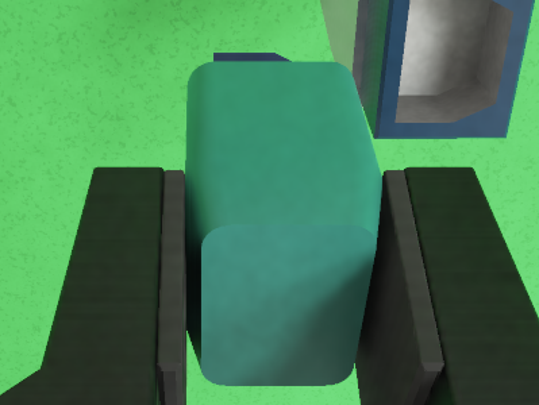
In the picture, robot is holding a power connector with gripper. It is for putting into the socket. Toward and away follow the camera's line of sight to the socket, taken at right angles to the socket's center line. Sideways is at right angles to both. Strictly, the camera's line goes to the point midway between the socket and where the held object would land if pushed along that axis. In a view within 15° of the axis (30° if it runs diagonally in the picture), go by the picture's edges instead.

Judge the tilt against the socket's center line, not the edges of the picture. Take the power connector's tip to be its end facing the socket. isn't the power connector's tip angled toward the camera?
yes

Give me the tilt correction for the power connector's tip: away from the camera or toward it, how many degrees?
Away from the camera, 8°

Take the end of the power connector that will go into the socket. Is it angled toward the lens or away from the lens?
Toward the lens

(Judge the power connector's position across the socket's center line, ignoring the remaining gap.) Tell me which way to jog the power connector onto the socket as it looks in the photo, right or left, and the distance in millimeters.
Right, 19.6 millimeters

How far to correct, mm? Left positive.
-19.6 mm

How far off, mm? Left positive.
19.6 mm
